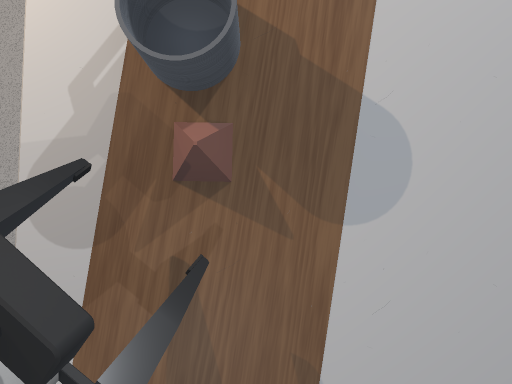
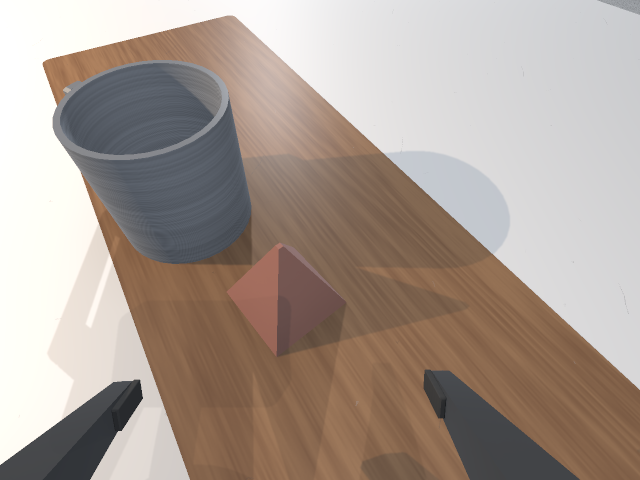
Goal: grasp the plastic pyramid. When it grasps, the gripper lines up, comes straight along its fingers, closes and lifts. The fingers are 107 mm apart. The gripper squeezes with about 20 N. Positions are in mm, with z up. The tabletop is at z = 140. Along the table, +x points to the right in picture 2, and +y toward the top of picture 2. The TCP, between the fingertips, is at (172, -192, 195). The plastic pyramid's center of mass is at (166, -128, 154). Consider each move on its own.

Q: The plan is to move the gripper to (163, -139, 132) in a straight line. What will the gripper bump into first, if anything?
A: The table

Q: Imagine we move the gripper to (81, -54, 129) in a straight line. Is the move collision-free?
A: No.

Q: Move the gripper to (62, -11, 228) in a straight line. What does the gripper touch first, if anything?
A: The mug
